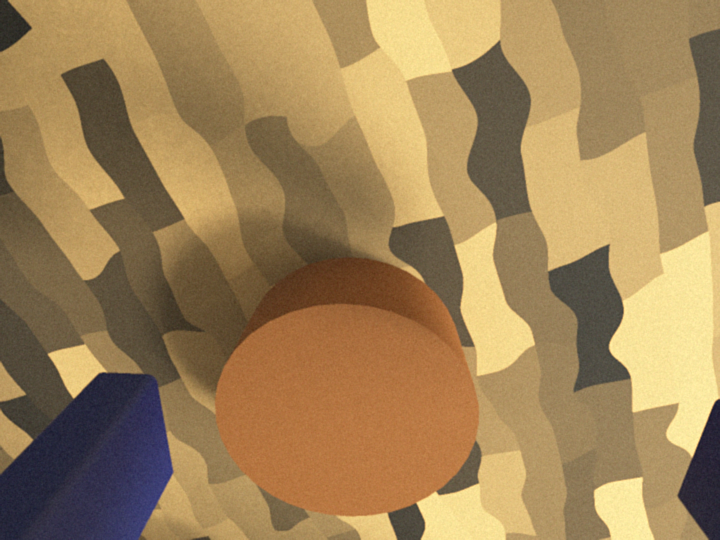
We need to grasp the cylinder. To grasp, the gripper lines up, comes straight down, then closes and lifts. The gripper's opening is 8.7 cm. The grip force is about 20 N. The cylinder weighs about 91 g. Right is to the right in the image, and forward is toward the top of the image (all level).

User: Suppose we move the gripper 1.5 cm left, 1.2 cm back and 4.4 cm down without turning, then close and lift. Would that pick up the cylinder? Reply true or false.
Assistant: true
